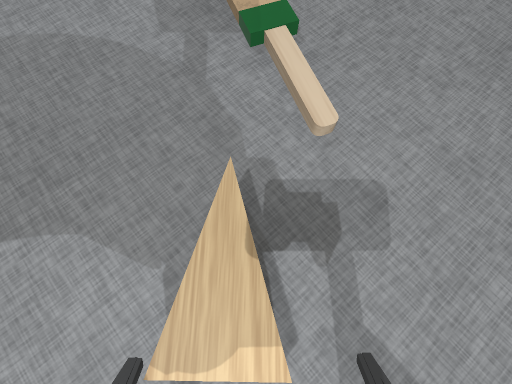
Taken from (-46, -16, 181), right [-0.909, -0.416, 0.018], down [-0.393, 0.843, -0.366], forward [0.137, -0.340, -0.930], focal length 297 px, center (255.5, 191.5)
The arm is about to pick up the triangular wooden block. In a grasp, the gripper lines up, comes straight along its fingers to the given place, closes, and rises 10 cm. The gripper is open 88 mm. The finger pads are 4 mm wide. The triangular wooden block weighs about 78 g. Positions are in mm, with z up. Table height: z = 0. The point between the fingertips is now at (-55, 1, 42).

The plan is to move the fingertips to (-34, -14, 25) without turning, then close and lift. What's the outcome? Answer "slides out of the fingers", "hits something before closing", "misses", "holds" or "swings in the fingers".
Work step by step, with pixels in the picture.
Open fingertips: (134, 304) and (314, 301)
Their height above the table: 25 mm
Way in: clear.
The fingers overlap it by 25 mm from their tips.
Width at the pads: 51 mm
Once gripped, the pads press on it about 20° from head-on.
Weight: about 78 g
Center of mass: (226, 294)
The pads can hold that.
Answer: holds
